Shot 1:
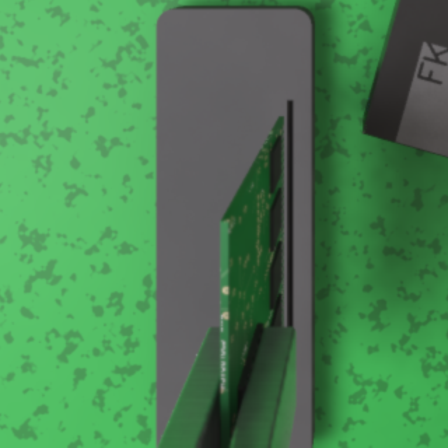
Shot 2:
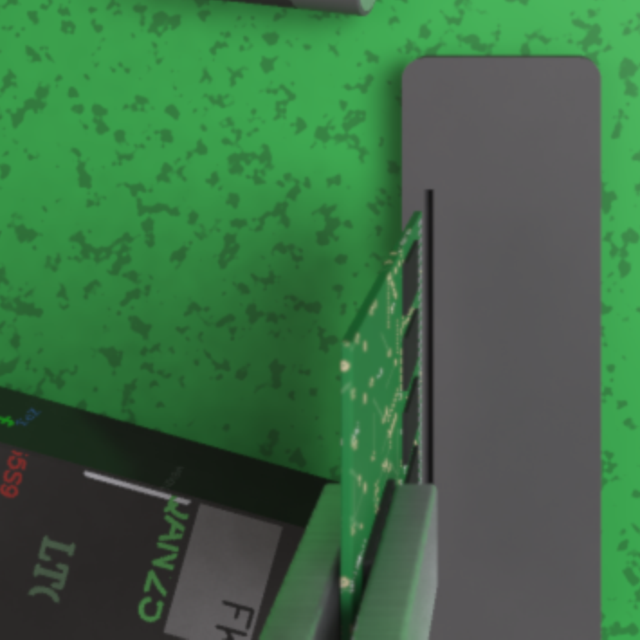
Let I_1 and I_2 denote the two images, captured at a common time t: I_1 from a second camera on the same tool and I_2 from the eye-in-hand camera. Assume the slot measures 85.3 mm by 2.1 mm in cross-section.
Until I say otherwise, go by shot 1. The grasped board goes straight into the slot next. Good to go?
Yes. It's lined up and straight, so push it straight in.
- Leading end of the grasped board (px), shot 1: x=281, y=266
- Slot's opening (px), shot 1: x=290, y=236
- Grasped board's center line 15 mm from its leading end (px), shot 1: x=272, y=300
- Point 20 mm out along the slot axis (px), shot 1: x=279, y=275
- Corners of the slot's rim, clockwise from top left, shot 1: x=286, y=104, x=293, y=104, x=293, y=368, x=286, y=368
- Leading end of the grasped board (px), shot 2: x=418, y=403
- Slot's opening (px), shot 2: x=429, y=366
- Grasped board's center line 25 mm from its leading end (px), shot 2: x=395, y=481
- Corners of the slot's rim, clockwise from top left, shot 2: x=424, y=196, x=433, y=196, x=433, y=535, x=424, y=535
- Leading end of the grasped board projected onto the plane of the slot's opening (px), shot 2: x=429, y=365
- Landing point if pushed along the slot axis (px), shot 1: x=290, y=236
